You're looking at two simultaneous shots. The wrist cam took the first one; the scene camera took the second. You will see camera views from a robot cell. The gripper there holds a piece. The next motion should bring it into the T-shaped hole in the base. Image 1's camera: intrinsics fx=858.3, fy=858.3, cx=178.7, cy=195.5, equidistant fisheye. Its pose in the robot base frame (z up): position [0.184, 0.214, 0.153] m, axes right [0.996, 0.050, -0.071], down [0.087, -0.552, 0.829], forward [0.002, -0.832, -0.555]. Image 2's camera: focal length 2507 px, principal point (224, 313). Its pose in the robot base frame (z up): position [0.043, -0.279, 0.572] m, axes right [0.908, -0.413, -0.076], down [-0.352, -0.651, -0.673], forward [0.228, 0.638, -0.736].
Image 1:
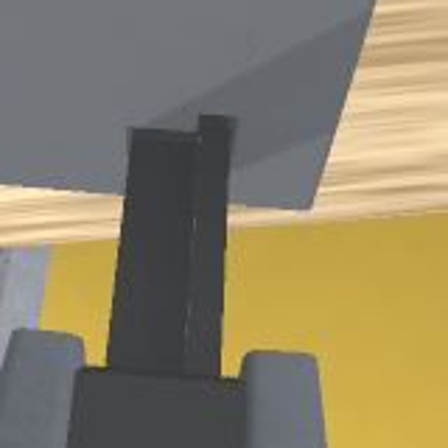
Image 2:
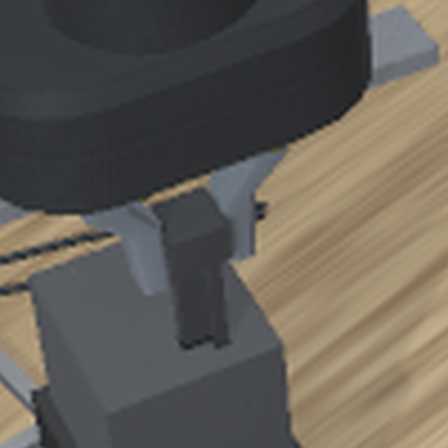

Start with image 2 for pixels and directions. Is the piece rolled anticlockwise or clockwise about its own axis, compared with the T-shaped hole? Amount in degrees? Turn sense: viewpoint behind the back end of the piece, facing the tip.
0°

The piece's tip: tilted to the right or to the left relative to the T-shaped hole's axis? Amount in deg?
0°
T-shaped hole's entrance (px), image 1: (179, 146)
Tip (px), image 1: (178, 153)
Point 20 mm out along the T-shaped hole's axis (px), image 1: (166, 297)
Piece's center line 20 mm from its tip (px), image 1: (166, 306)
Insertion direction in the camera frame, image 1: [0.07, -0.83, 0.55]
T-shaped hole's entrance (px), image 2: (201, 335)
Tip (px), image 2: (200, 332)
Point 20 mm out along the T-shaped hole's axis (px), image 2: (194, 282)
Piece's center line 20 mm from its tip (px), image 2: (194, 279)
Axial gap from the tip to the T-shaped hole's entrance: 1 mm
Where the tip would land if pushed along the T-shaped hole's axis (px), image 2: (200, 335)
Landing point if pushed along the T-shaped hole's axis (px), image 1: (179, 145)
